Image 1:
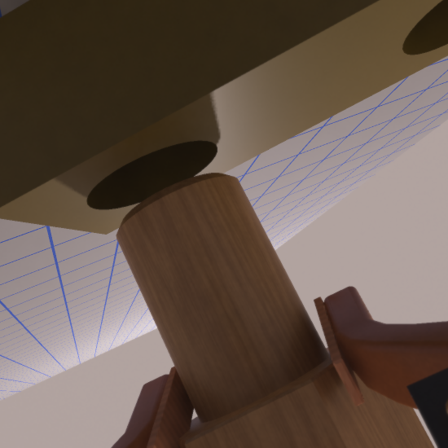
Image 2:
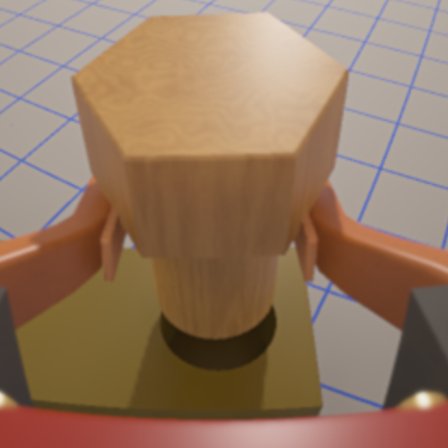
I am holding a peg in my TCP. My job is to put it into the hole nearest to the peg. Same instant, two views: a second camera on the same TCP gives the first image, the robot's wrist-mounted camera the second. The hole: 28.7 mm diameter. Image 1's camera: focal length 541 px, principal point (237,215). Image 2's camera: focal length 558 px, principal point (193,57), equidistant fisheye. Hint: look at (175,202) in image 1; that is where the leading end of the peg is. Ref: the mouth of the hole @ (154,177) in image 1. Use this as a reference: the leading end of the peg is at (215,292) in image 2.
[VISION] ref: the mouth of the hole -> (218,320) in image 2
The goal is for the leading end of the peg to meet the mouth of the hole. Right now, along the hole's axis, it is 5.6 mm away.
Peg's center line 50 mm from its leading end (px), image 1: (284,427)
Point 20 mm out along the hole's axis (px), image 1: (194,265)
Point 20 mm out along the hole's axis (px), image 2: (219,273)
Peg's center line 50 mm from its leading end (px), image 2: (211,141)
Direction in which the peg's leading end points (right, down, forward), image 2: [0.04, 0.84, 0.54]
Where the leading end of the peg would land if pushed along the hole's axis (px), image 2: (215,304)
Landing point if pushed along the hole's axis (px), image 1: (164,179)
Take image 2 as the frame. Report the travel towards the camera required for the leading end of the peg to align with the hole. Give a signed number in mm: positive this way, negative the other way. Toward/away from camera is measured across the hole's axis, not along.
4.7
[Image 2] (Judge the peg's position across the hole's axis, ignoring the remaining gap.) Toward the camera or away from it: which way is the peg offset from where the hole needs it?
Away
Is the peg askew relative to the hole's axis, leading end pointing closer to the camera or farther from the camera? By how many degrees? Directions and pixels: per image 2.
Farther, 2°
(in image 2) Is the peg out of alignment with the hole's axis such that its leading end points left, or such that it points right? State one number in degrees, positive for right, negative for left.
1
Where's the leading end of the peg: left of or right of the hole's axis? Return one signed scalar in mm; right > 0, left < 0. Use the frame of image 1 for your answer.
1.7
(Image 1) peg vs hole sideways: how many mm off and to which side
1.7 mm, right
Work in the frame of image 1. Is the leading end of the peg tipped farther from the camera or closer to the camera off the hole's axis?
Farther
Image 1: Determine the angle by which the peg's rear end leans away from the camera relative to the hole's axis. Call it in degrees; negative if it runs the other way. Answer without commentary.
-2
